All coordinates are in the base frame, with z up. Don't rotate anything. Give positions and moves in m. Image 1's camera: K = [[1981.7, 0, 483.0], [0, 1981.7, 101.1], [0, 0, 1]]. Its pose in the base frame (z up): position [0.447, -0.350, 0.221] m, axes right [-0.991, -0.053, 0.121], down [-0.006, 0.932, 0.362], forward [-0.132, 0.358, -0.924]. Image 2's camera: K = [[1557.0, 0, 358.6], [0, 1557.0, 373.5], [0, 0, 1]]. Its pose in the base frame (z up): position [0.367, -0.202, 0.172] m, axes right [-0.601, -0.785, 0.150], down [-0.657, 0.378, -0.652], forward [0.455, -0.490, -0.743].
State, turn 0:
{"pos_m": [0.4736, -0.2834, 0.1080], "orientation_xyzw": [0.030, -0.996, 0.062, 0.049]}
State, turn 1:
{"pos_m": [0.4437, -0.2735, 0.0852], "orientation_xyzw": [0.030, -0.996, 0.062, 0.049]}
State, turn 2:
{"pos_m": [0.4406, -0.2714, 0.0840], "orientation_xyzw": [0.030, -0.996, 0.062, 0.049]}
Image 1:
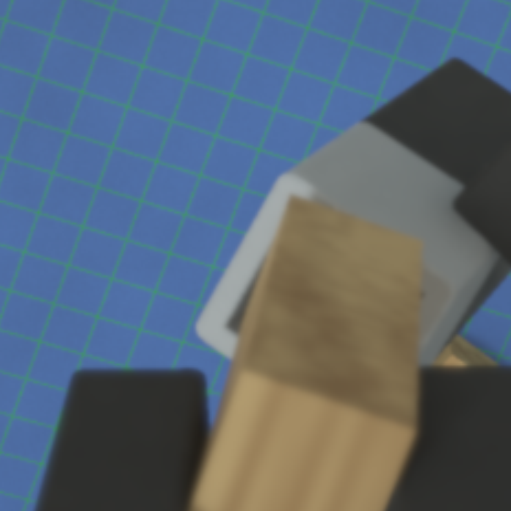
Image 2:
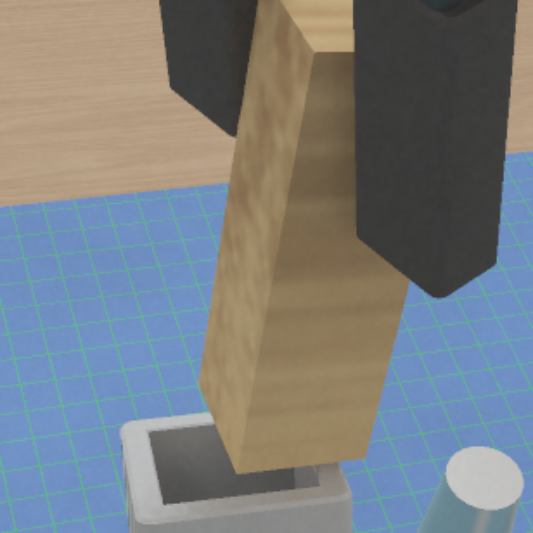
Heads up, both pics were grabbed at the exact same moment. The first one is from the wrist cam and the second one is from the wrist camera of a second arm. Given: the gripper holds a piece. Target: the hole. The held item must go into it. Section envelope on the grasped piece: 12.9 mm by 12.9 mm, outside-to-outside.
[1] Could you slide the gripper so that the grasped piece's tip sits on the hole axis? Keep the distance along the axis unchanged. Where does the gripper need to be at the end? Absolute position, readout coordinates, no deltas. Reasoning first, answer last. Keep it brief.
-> Now at [0.4406, -0.2714, 0.0840]
Move by [0.0020, 0.0046, -0.0003]
x: 0.4406 + 0.0020 = 0.4426
y: -0.2714 + 0.0046 = -0.2668
z: 0.0840 - 0.0003 = 0.0837
Final answer: [0.4426, -0.2668, 0.0837]
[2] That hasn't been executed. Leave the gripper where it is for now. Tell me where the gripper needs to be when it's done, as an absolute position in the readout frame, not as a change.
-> [0.4406, -0.2714, 0.0840]
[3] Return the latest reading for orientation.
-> [0.030, -0.996, 0.062, 0.049]
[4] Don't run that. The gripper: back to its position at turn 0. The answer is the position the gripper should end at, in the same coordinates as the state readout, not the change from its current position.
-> [0.4736, -0.2834, 0.1080]
